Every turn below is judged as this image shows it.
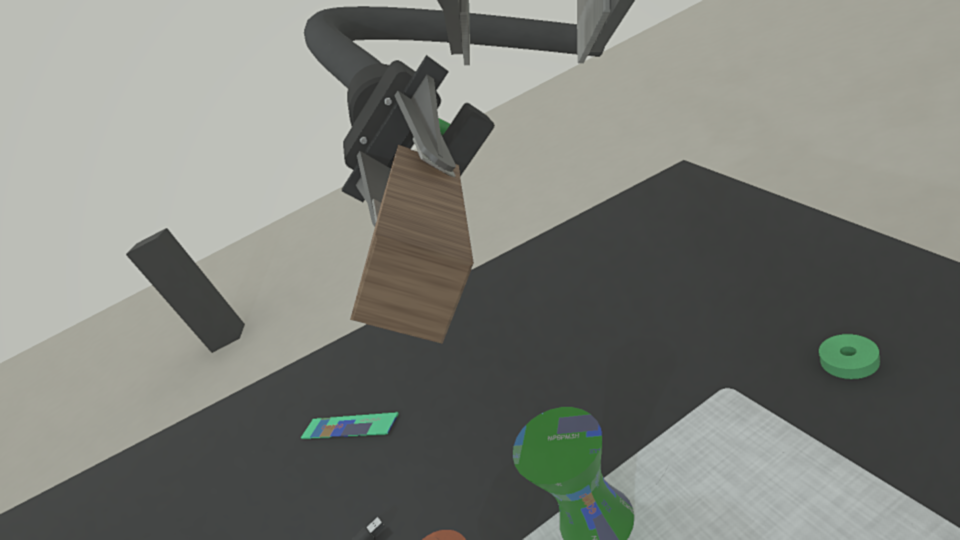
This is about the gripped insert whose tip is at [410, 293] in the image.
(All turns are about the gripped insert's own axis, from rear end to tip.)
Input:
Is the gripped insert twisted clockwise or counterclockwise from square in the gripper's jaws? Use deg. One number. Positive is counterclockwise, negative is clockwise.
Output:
16

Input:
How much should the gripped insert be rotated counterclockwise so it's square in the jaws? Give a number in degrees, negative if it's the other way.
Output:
-16

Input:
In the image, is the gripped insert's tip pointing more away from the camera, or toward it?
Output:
Toward
